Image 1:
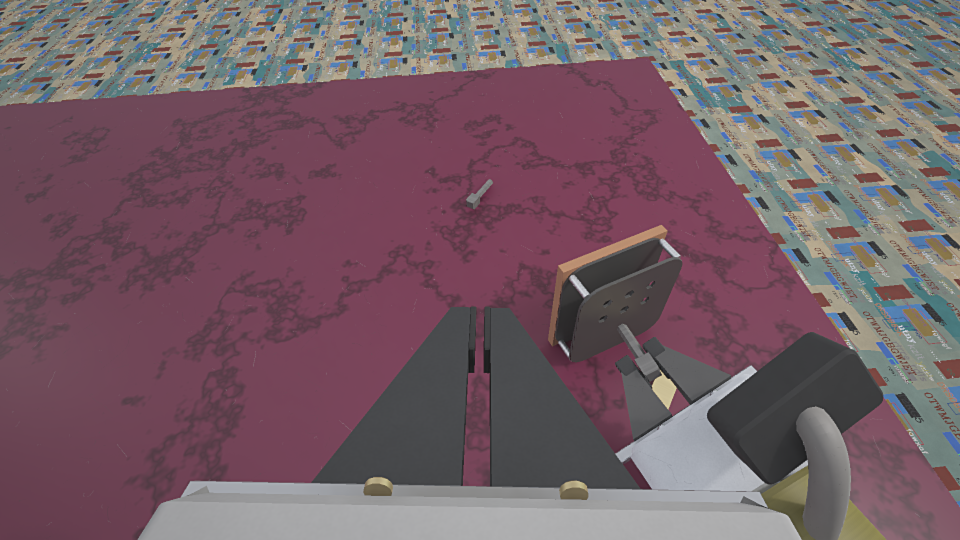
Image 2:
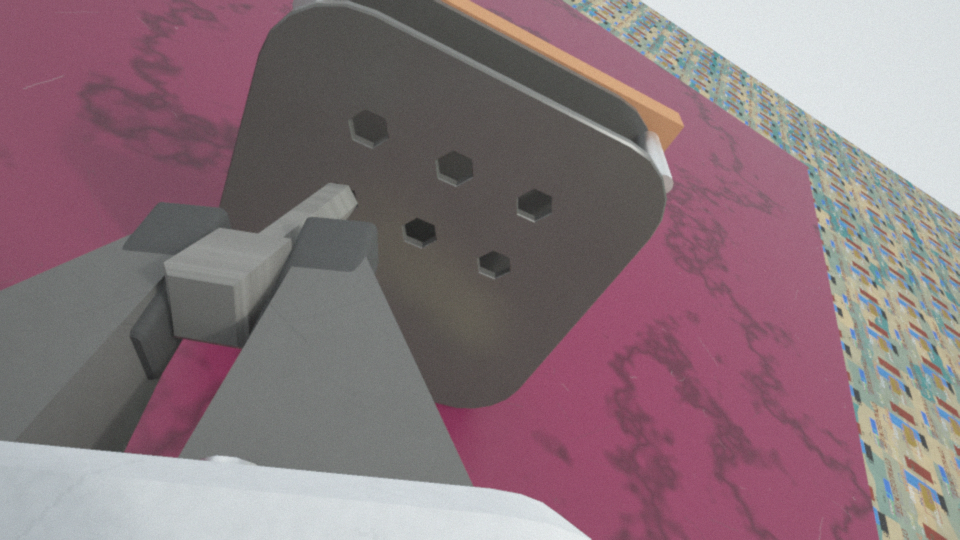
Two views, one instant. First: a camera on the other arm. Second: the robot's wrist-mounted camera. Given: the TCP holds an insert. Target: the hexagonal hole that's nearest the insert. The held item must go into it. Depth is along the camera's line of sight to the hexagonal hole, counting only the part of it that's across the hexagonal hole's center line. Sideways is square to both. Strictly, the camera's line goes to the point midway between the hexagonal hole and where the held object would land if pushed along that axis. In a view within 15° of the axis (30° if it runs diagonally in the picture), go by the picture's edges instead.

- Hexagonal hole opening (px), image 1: [607, 303]
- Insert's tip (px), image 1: [621, 327]
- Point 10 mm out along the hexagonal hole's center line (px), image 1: [615, 314]
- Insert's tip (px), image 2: [339, 199]
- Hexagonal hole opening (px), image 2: [368, 129]
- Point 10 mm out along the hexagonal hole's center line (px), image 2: [357, 154]
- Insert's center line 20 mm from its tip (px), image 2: [292, 238]
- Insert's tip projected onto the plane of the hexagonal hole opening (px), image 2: [360, 150]
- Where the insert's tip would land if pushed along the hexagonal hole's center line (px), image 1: [606, 308]

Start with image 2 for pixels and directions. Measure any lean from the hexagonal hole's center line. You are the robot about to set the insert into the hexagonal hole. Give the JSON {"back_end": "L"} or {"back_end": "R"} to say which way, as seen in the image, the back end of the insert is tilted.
{"back_end": "L"}

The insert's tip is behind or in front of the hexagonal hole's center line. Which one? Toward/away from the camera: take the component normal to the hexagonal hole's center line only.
Behind

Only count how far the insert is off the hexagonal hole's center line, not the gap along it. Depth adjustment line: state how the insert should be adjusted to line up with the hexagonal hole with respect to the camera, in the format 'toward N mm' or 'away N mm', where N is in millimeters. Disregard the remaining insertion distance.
toward 5.3 mm

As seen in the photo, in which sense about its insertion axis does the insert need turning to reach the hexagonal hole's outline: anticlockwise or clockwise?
clockwise

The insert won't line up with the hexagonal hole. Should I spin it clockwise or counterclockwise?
Spin it 22° clockwise.

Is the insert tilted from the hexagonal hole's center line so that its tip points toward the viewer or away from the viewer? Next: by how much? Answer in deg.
Away, 12°

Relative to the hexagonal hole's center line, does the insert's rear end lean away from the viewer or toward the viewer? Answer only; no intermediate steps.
Toward

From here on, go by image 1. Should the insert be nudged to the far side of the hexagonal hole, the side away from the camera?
No

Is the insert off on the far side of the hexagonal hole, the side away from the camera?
Yes
